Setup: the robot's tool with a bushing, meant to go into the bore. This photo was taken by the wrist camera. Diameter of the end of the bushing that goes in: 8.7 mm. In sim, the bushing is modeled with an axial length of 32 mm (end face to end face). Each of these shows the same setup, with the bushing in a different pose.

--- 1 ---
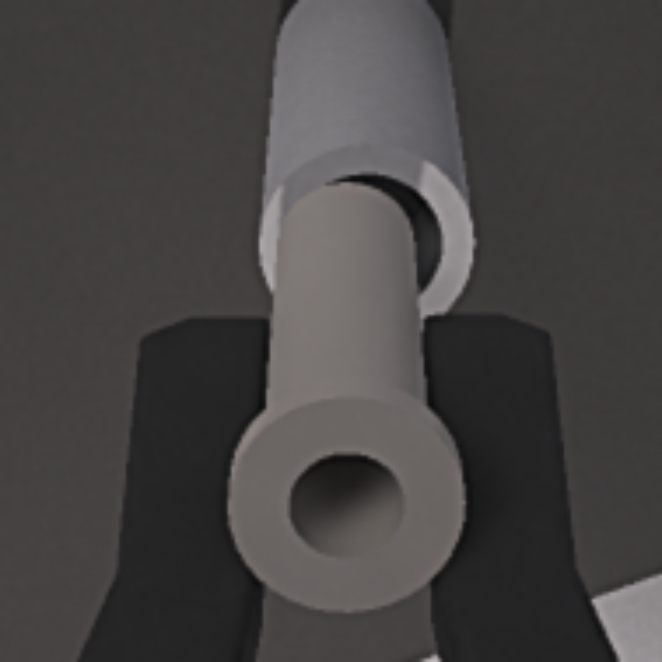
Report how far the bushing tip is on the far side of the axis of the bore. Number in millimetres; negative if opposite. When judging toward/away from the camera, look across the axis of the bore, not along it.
0.0

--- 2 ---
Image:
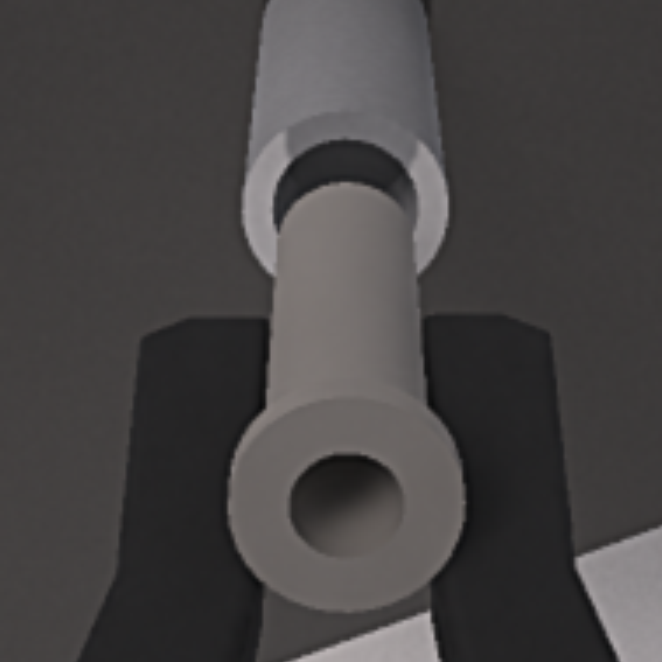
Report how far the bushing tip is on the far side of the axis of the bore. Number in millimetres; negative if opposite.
0.0

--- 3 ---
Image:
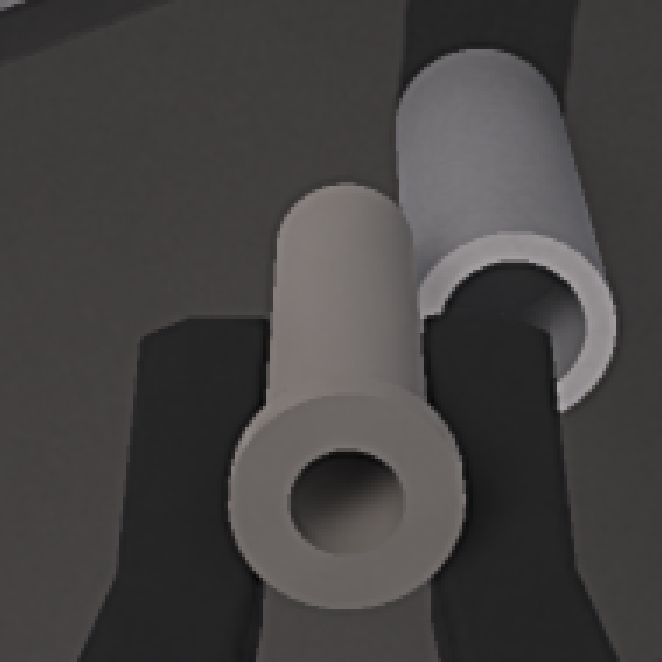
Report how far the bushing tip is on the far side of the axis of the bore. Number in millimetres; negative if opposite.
-7.8

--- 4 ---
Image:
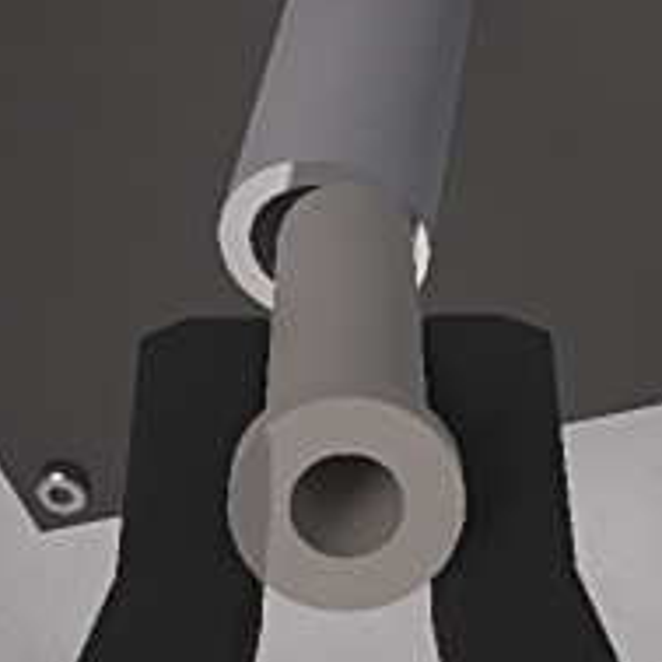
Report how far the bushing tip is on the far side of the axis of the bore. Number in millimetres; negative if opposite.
-1.6

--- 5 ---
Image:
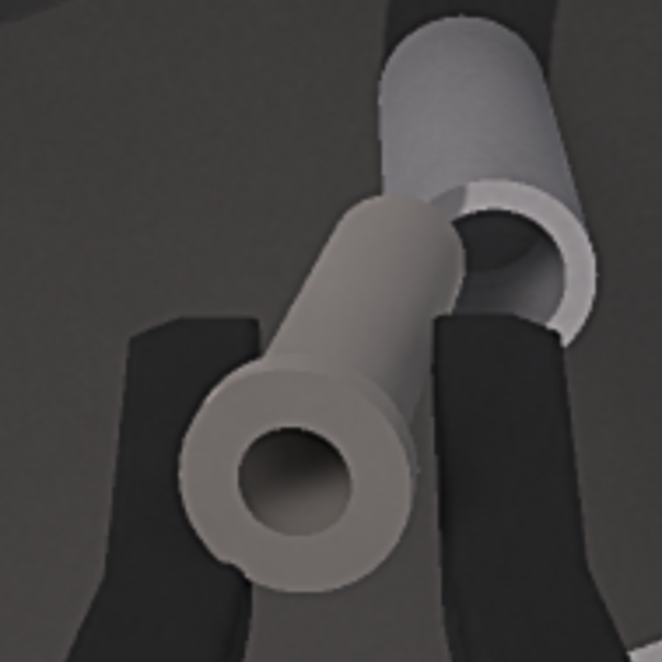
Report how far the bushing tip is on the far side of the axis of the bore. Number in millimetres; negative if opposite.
-3.5
